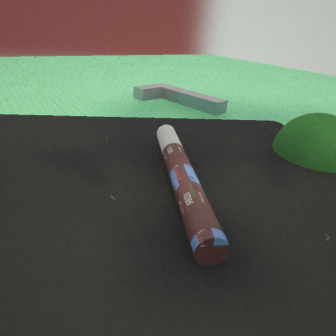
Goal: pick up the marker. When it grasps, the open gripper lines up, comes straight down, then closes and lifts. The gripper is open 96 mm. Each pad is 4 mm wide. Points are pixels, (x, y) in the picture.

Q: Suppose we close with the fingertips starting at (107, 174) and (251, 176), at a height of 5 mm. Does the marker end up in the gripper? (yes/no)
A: yes
